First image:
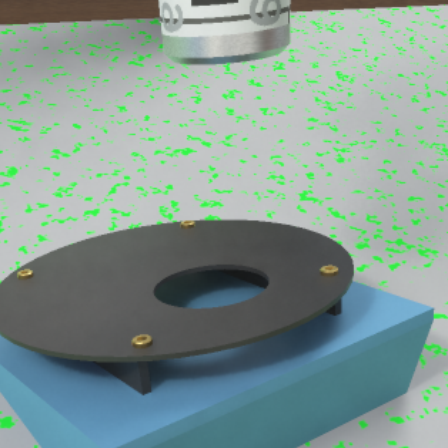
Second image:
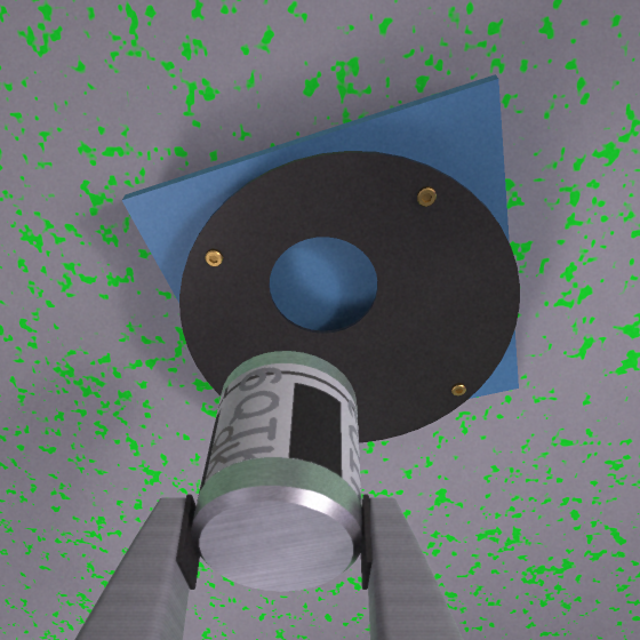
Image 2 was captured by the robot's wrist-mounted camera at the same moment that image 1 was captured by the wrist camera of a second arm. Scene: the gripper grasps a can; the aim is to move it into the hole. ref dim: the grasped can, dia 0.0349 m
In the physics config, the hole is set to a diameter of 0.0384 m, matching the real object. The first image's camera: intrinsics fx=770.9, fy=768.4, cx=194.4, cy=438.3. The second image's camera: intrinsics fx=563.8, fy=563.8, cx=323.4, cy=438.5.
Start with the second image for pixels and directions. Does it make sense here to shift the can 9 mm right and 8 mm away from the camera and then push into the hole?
Not yet. Swing the can's rear end 2° away from the camera, pivoting on its leading end. Then make that move, and slide it straight in.
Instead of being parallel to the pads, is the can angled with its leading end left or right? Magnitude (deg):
Right, 1°
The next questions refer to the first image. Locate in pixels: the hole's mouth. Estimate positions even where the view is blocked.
(211,285)
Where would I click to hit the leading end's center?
(227,54)
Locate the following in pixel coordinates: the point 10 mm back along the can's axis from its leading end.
(225,14)
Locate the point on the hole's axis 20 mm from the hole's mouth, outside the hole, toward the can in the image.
(205,225)
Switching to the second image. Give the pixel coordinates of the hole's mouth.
(323,288)
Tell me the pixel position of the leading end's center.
(289,401)
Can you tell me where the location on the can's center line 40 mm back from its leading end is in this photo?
(278,525)
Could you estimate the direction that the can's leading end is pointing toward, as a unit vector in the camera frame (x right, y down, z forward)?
[0.01, -0.69, 0.72]
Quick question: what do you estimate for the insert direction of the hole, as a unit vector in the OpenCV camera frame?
[0.00, -0.72, 0.69]
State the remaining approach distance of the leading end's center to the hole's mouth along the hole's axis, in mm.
68 mm
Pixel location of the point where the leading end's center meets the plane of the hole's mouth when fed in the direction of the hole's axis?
(297,267)
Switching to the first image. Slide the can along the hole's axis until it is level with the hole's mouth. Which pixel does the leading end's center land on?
(244,287)
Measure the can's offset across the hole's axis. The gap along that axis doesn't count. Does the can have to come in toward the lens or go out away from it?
out
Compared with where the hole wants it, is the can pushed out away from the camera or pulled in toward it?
Pulled in
